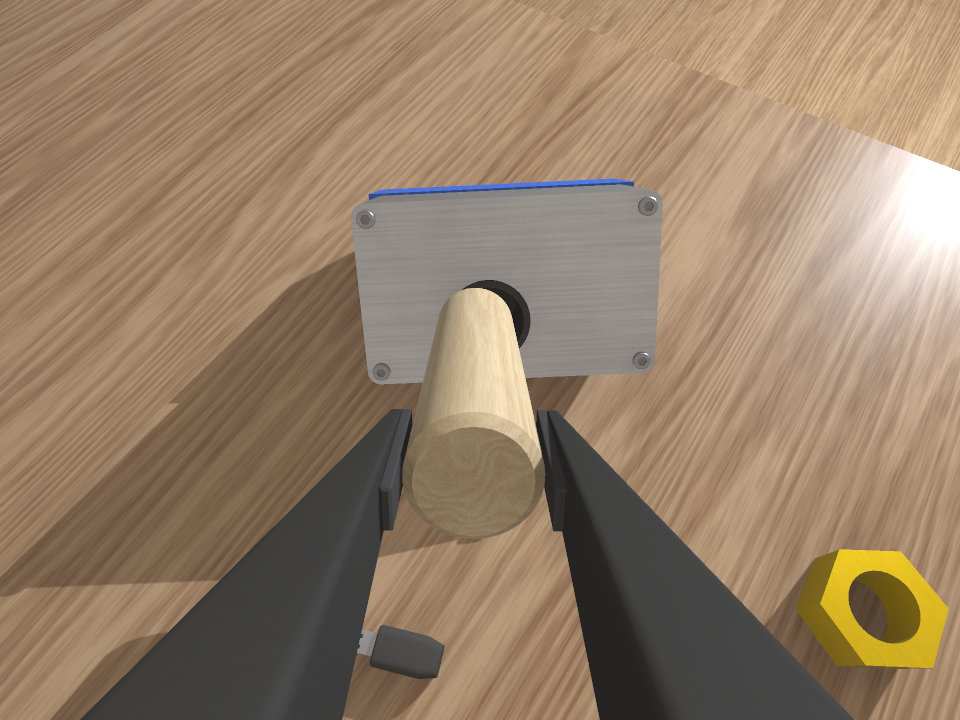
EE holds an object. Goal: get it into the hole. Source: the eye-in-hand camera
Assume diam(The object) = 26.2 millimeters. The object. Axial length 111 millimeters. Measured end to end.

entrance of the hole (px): (488, 322)
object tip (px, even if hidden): (475, 323)
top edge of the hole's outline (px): (488, 287)
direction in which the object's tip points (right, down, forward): [0.00, -0.32, 0.95]
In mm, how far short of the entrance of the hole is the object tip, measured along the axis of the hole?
Hard to tell from nearly end-on: probably 0 to 19 mm. A look from the side would help.
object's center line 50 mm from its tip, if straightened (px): (474, 370)
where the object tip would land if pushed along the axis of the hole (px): (475, 312)
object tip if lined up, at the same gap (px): (489, 333)
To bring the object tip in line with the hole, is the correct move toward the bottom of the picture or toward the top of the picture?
down
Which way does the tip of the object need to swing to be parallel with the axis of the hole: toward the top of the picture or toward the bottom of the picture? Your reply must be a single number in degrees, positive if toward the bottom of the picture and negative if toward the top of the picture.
0
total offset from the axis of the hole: 6.3 mm
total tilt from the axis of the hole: 0 degrees
